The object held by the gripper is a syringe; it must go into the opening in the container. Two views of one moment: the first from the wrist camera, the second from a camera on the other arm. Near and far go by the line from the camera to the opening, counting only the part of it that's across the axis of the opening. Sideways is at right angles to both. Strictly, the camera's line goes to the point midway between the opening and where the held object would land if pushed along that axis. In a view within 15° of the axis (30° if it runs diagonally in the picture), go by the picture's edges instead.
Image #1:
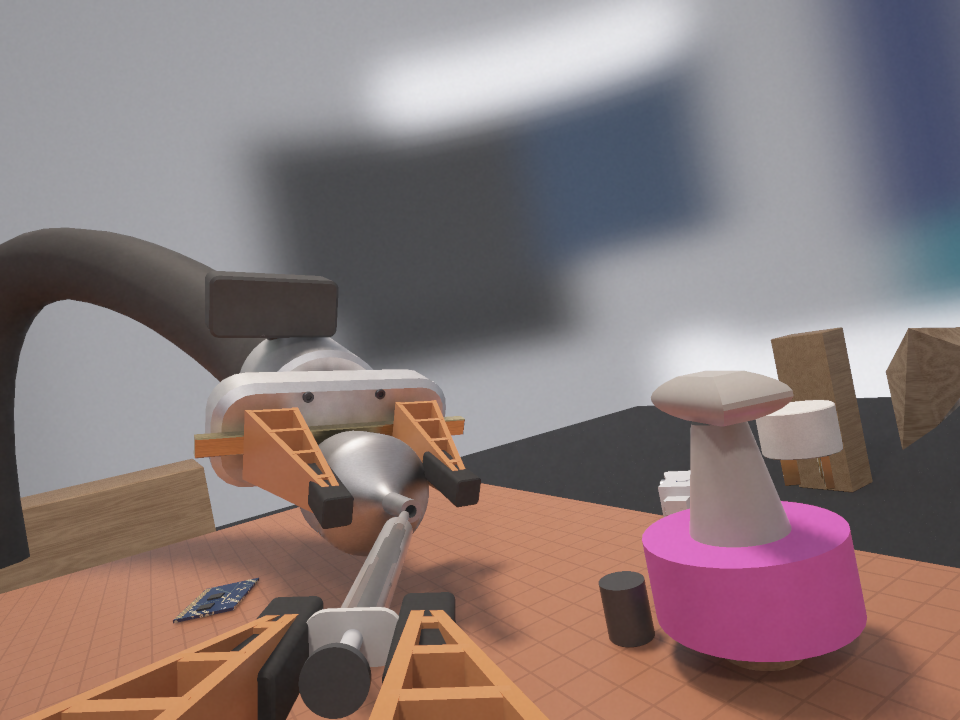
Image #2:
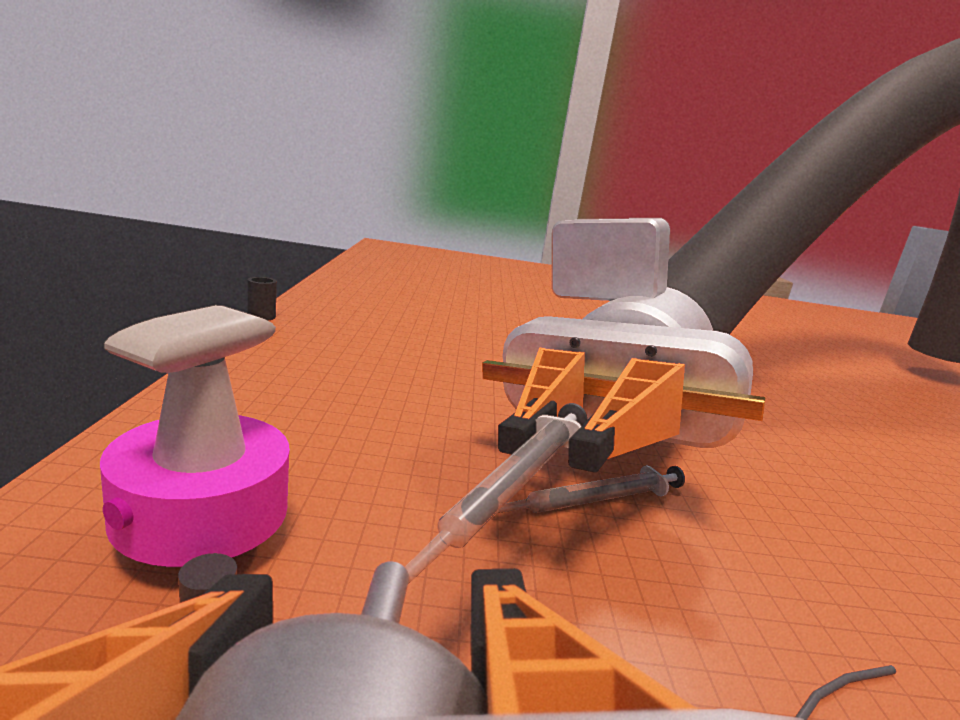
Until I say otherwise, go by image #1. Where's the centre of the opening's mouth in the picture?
(410, 511)
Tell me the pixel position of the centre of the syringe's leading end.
(404, 515)
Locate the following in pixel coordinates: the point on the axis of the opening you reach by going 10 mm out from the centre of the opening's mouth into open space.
(422, 516)
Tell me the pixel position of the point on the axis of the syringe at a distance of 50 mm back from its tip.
(384, 563)
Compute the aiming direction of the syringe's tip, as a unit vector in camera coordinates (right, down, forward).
[-0.03, 0.03, 1.00]
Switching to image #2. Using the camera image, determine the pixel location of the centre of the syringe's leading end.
(404, 577)
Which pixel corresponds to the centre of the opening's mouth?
(391, 576)
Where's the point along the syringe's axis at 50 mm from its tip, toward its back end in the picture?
(505, 481)
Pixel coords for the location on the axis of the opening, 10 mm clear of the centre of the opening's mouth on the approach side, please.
(398, 548)
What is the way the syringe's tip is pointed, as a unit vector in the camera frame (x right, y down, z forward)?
[-0.48, 0.25, -0.84]
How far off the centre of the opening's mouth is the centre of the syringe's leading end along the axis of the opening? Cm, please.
0.1 cm
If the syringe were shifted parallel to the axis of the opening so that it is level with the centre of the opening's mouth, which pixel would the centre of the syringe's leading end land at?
(403, 580)
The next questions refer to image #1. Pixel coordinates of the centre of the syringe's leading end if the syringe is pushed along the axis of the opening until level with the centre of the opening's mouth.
(403, 515)
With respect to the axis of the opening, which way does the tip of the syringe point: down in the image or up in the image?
Up
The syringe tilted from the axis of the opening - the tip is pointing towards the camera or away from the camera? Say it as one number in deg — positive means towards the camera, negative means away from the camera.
-23
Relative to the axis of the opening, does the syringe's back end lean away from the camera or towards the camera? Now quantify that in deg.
Towards, 23 degrees
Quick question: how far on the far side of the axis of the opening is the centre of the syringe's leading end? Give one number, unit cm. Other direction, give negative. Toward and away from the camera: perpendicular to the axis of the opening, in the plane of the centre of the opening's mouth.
-0.2
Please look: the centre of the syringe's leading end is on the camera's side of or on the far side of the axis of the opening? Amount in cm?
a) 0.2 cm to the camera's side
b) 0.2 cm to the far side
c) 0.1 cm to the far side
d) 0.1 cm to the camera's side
a
